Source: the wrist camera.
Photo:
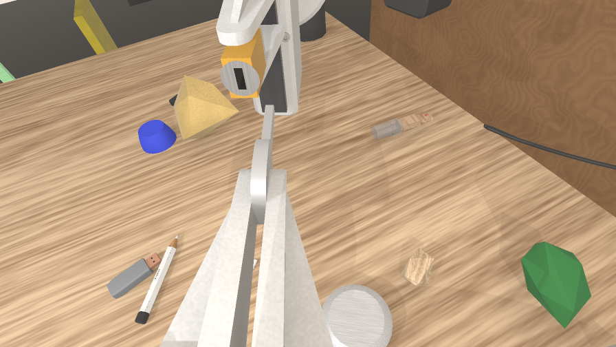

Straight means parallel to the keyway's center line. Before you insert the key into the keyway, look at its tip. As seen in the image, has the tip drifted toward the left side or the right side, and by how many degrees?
The left side, 3 degrees
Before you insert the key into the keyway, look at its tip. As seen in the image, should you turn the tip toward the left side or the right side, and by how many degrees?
The right side, 3 degrees
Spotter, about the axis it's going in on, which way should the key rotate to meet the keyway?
Counterclockwise
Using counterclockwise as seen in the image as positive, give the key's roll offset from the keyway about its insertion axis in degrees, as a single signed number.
-5
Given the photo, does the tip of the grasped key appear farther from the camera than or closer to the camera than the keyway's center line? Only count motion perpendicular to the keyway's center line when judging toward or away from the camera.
farther
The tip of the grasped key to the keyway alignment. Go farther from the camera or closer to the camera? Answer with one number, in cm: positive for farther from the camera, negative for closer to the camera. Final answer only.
-0.1
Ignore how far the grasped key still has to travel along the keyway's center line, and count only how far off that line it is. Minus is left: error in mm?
13 mm
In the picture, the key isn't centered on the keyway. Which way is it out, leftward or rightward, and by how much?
Rightward, 13 mm
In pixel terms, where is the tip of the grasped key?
[270, 109]
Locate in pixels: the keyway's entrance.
[240, 79]
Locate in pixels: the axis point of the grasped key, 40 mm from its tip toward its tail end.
[261, 202]
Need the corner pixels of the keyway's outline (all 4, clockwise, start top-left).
[233, 68], [242, 68], [246, 89], [238, 89]
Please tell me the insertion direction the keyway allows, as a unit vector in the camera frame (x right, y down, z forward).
[0.05, -0.76, 0.65]
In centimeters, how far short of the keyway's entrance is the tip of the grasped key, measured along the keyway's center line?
1.0 cm
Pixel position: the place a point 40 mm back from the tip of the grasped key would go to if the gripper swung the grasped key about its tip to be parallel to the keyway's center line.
[252, 201]
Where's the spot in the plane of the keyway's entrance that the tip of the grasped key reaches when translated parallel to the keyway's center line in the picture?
[273, 92]
